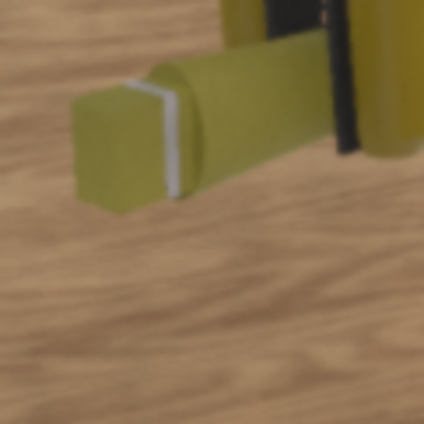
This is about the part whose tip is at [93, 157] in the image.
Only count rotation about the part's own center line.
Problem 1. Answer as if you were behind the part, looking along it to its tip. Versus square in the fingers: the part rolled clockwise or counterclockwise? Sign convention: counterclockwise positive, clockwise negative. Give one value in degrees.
+5.9
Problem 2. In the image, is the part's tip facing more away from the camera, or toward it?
Toward
